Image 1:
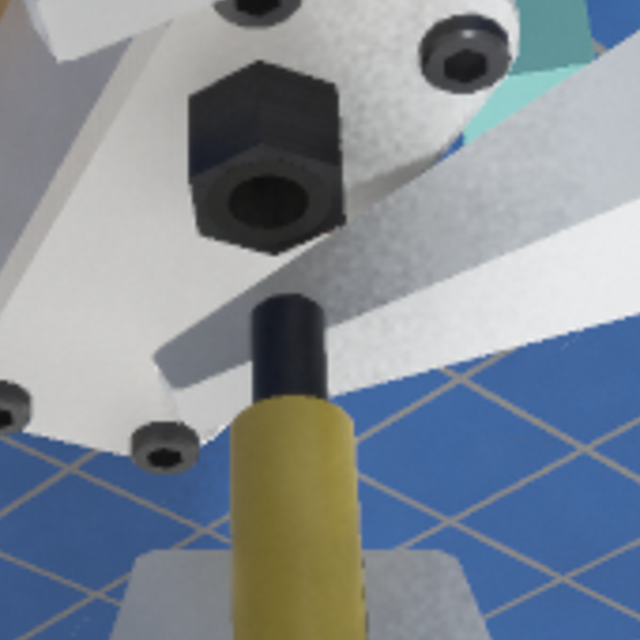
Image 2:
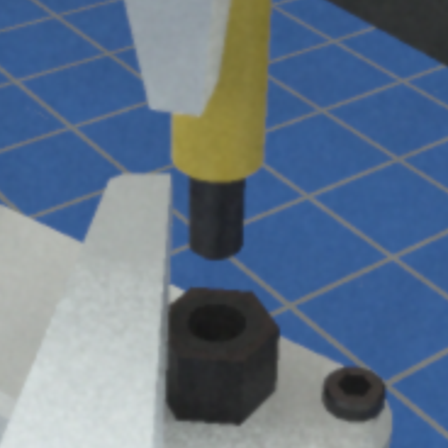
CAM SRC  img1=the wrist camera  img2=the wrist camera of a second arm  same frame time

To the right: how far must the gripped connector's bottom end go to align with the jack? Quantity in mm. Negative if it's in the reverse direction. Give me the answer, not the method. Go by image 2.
0.3
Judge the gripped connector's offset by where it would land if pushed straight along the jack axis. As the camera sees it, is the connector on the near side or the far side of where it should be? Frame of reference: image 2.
the near side
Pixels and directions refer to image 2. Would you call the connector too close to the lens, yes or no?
Yes
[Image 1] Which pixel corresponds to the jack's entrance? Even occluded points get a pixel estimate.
[268, 202]
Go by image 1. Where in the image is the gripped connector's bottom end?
[287, 308]
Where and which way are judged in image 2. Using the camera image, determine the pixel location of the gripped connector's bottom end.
[215, 249]
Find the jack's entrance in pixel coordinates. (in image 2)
[216, 322]
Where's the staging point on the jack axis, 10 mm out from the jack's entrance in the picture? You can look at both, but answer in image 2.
[218, 245]
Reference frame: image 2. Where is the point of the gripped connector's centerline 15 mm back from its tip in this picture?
[219, 120]
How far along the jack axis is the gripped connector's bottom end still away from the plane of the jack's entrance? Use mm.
10.3 mm
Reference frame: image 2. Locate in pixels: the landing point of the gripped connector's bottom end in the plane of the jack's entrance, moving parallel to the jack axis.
[213, 329]
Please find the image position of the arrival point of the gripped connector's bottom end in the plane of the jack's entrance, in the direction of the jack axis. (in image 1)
[283, 202]
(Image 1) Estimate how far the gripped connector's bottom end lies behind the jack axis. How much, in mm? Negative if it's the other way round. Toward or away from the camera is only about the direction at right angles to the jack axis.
0.1
